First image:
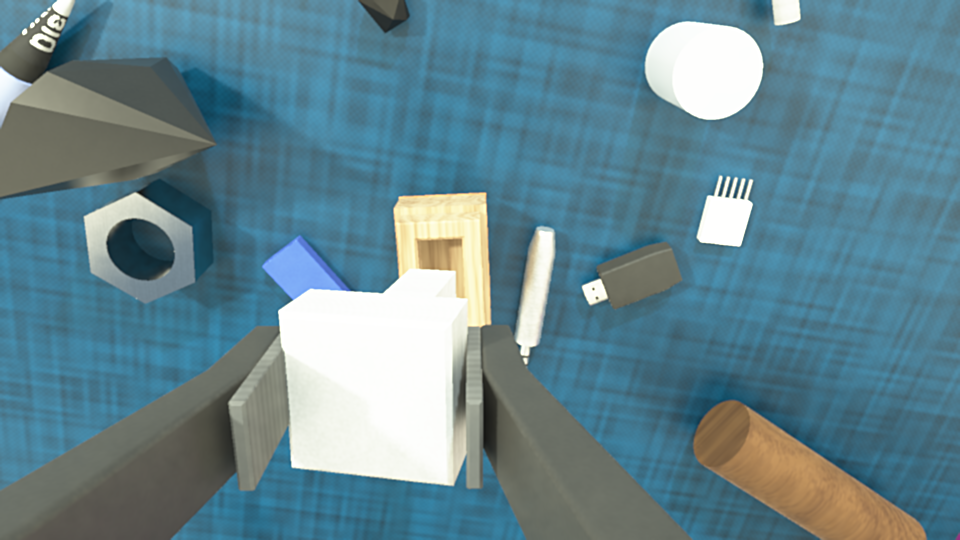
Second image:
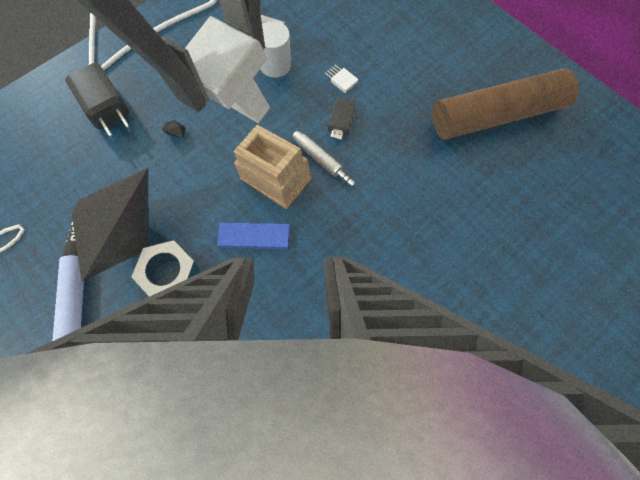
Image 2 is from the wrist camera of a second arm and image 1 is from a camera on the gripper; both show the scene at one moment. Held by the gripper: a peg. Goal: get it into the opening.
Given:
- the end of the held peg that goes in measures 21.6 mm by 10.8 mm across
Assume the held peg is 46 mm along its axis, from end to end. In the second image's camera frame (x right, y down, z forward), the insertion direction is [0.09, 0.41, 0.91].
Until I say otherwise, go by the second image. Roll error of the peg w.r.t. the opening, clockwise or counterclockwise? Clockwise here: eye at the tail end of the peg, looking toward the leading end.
clockwise

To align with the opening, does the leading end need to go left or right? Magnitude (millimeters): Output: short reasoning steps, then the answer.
Leading end at [249, 106], opening at [266, 149]
Gap along the axis ≈ 37.7 mm
Pushed straight in, it lands at [262, 147]
Its miss has a component of 3.2 px left
Scale that way ≈ 1.63 px/mm
Offset = 3.2 / 1.63 = 2.0 mm
=> right, 2.0 mm

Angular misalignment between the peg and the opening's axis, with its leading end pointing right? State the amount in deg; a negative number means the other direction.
+10

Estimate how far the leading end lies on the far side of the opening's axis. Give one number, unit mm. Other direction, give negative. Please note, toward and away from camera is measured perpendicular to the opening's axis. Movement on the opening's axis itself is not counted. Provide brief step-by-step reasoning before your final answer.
The second image: leading end at [249, 106], opening at [266, 149]
The first image: leading end at [433, 314], opening at [441, 279]
Let g be the gap along the axis, d the offset away from the second image's camera, and s the offset to the right in the second image
s ≈ -2.0 mm
In the second image it looks 24.5 mm out along the axis: 0.6 g + 0.8 d = 24.5
In the first image it looks 8.4 mm out along the axis: 0.3 g - 0.86 d + 0.42 s = 8.4
Solving: g = 37.6 mm, d = 2.4 mm
=> +2.4

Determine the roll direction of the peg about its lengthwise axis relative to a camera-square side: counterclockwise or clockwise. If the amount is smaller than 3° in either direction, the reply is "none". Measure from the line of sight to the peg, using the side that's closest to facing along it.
counterclockwise

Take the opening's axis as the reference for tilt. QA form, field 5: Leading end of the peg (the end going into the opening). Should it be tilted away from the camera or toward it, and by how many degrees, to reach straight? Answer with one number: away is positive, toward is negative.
-6°

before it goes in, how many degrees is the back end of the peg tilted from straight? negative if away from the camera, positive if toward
+6°
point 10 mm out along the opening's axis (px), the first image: [440, 290]
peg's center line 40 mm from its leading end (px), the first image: [376, 387]
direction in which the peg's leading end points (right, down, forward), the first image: [0.19, -0.26, 0.95]
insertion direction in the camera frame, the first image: [-0.01, -0.28, 0.96]
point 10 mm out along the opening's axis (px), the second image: [263, 139]
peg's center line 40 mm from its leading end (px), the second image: [218, 60]
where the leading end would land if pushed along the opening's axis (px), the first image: [440, 269]
